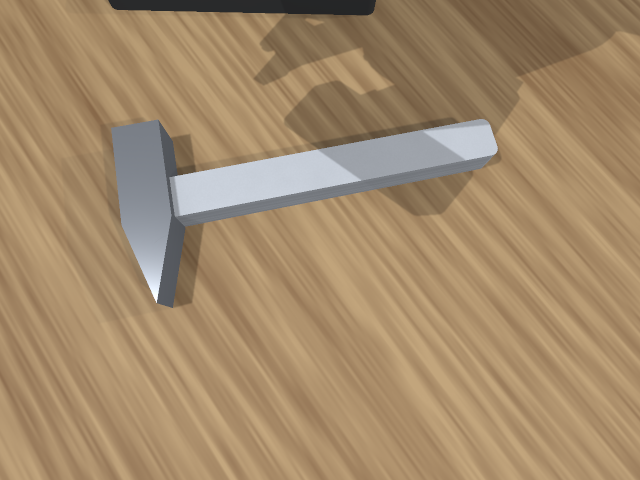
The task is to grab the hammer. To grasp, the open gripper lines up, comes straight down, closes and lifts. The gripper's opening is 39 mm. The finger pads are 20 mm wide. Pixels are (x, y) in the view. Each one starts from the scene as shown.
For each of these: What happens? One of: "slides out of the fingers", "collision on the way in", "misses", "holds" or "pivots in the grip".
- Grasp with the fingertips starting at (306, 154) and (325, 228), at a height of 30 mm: misses
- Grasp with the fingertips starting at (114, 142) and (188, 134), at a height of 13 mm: holds
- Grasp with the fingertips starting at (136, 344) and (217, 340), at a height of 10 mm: misses
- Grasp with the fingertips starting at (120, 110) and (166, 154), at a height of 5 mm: collision on the way in
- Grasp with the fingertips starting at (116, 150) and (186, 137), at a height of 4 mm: holds
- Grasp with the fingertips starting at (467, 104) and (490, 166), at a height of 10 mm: pivots in the grip
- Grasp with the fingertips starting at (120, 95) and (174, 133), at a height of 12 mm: collision on the way in
